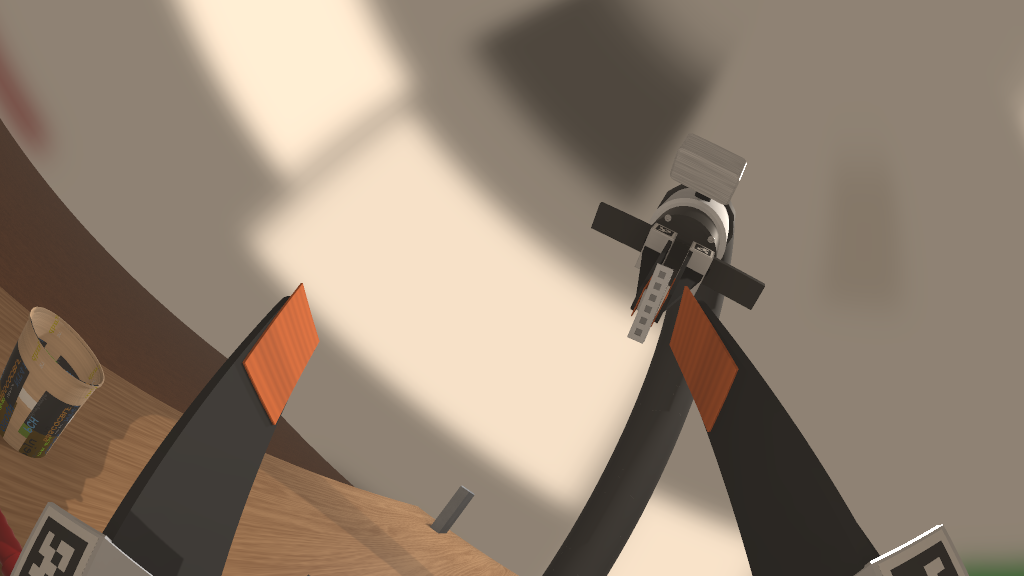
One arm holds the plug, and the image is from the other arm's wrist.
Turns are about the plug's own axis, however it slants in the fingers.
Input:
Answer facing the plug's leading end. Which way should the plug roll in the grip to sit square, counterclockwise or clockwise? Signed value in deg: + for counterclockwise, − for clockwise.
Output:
-5
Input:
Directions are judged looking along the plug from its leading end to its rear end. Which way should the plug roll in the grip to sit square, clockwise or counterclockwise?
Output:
clockwise
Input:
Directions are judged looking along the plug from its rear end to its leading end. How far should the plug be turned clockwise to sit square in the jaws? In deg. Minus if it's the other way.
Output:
-5
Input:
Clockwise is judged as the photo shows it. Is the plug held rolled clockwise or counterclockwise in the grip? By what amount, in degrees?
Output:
5 degrees counterclockwise
